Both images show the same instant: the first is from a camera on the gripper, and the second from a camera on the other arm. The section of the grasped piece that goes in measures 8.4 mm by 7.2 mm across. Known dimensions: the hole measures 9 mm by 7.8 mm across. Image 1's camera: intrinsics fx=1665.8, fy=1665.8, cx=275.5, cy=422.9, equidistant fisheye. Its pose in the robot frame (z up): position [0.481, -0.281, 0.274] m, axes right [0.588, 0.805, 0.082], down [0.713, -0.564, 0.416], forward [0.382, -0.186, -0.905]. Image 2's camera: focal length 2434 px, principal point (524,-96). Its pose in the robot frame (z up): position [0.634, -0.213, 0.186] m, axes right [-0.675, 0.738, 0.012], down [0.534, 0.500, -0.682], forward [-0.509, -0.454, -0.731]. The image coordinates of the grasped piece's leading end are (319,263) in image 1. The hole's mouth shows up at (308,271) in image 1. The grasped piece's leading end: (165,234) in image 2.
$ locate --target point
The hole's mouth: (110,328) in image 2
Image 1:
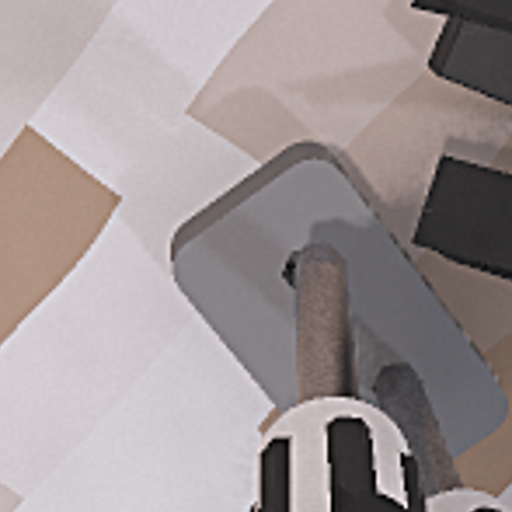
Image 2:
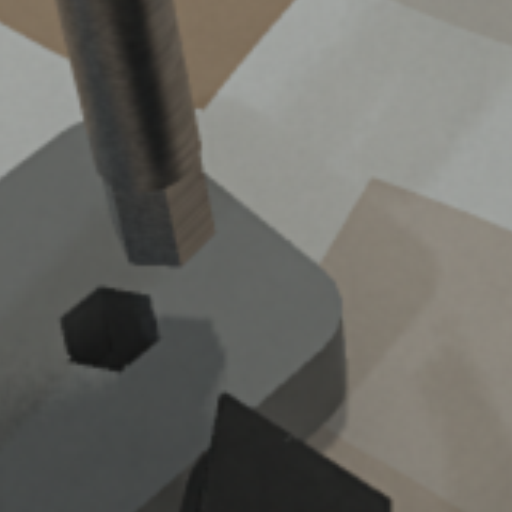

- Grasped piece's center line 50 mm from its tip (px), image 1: (328,400)
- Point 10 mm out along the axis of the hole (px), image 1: (314,291)
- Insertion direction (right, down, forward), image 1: [-0.08, -0.42, 0.91]
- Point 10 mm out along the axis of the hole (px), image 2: (96,260)
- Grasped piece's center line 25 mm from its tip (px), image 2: (118,16)
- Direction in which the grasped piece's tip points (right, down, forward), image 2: [0.04, 0.73, 0.68]
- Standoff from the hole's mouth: 12.8 mm
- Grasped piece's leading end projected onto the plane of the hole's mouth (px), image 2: (180,323)
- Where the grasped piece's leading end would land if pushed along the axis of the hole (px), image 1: (311,238)
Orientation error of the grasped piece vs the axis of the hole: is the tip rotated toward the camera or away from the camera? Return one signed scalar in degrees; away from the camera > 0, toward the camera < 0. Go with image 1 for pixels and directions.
-1
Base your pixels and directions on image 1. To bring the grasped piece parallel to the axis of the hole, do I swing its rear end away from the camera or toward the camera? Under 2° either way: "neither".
neither
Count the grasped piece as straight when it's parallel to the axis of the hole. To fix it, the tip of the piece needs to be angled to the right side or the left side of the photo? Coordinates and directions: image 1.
It needs to be angled to the left side.
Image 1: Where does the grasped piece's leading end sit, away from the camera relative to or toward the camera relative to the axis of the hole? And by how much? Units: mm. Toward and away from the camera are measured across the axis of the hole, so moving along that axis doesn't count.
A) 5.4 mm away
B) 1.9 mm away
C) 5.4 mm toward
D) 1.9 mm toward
C
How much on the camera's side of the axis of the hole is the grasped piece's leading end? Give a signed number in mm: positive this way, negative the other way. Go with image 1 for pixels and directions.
5.4
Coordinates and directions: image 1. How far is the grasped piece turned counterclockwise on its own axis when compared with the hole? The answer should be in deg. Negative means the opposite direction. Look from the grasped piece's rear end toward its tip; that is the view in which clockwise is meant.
7
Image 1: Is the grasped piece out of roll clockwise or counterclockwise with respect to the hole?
Counterclockwise
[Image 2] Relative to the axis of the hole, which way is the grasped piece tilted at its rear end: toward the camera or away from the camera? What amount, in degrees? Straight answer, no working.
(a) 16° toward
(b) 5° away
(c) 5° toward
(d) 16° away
b
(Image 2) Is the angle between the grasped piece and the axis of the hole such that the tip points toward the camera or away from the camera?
Toward
